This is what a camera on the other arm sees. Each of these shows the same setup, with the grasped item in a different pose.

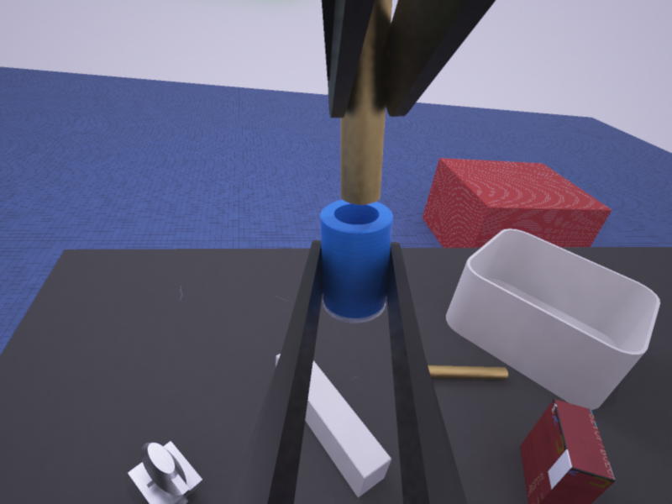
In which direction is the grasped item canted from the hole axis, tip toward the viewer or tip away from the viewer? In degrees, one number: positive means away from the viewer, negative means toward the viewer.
0
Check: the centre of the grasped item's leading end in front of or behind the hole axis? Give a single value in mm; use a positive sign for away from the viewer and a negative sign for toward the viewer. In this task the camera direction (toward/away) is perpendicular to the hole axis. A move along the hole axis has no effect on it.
-4.4
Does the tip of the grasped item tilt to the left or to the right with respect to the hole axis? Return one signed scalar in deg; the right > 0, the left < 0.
0
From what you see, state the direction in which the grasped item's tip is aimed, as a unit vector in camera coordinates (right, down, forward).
[0.00, 0.84, 0.55]

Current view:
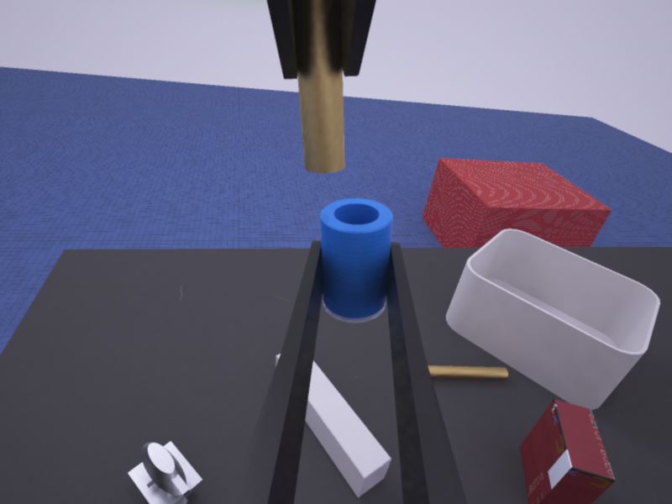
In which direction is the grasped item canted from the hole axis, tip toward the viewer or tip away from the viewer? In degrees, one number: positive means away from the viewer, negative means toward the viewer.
-3
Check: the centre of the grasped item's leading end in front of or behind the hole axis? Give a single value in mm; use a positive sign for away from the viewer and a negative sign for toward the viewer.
-2.2
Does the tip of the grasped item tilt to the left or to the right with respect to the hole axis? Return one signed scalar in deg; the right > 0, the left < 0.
2
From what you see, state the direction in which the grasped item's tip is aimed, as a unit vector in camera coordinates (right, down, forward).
[0.03, 0.86, 0.50]
